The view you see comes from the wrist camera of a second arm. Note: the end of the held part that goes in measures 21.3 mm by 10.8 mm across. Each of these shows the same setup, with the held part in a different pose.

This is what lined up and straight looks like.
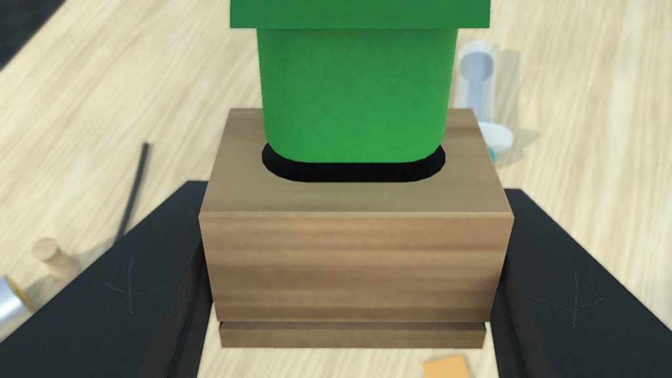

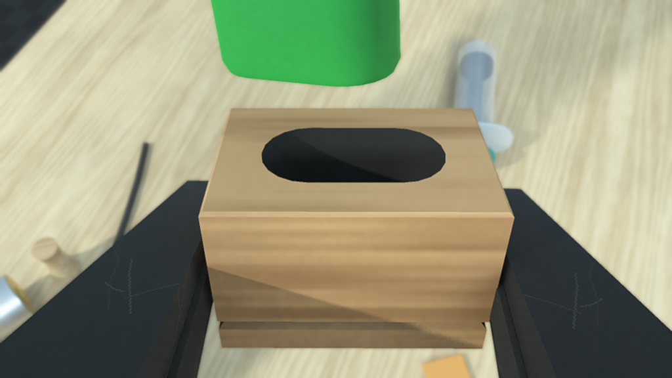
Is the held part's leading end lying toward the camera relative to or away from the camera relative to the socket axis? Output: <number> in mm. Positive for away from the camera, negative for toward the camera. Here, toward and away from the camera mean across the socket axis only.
2.3

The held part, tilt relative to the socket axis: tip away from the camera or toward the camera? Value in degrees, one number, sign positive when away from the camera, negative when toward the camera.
-5

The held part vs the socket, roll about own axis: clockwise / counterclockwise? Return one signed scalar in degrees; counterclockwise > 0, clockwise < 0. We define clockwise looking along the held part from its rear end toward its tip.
-24

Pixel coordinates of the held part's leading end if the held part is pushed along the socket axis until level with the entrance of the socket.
(311, 143)
